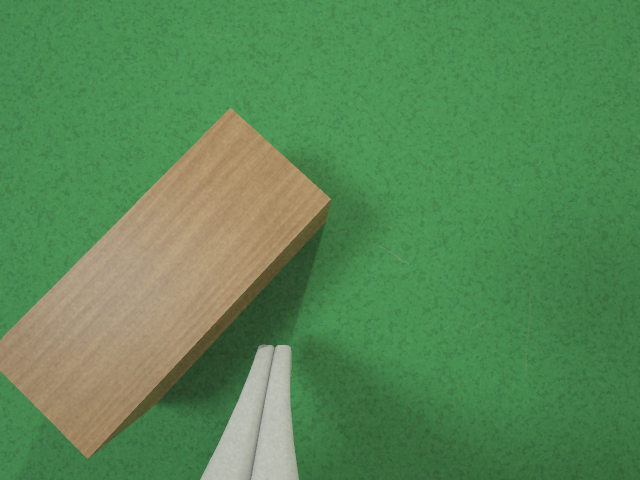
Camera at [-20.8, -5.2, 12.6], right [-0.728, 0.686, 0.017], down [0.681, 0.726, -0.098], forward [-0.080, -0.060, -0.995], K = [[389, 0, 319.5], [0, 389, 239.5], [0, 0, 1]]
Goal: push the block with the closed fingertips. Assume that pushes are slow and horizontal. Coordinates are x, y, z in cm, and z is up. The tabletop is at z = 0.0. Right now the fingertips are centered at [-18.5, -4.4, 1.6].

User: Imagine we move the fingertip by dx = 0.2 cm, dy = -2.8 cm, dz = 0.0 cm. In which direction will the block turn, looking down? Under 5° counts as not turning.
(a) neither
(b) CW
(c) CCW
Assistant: a

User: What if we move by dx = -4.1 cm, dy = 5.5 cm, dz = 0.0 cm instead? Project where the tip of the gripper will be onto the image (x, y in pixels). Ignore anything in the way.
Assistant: [520, 398]

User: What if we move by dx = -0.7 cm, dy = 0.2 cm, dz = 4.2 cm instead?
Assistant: [289, 386]

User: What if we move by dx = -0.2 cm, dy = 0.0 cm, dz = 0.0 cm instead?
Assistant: [281, 349]

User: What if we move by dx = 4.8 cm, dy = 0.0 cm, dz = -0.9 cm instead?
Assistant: [155, 467]

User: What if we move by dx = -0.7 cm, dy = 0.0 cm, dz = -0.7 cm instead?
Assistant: [294, 335]
